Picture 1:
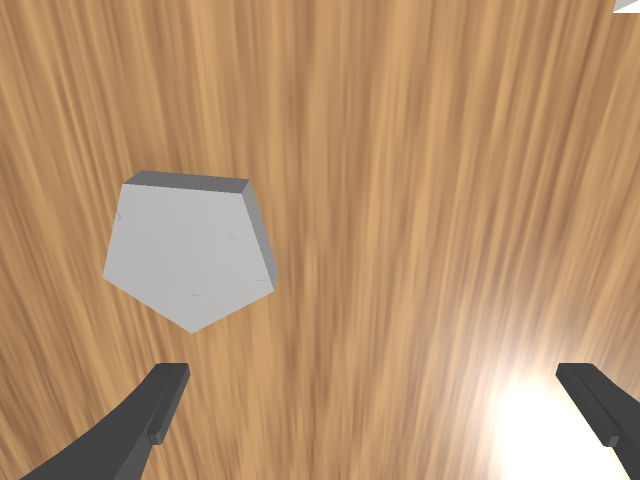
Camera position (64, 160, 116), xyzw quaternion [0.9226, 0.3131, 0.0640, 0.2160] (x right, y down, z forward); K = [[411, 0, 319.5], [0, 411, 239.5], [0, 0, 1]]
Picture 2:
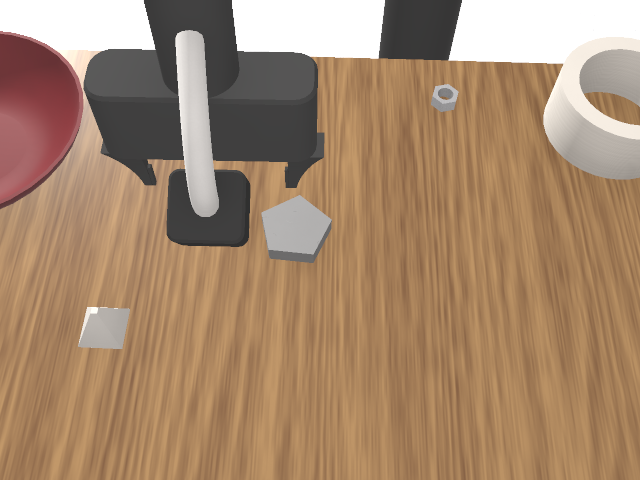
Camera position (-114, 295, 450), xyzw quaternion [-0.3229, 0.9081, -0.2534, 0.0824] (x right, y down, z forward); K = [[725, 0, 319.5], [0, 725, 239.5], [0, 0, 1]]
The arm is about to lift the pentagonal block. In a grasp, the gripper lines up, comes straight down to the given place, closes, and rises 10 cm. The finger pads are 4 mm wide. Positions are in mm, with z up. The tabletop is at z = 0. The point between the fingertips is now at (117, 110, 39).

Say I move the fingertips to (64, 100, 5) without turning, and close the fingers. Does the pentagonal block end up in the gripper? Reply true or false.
true

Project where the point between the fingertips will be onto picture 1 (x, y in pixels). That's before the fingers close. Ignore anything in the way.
(199, 219)

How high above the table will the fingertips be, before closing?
5 mm

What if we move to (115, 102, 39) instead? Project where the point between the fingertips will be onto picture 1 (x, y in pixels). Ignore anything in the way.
(345, 382)
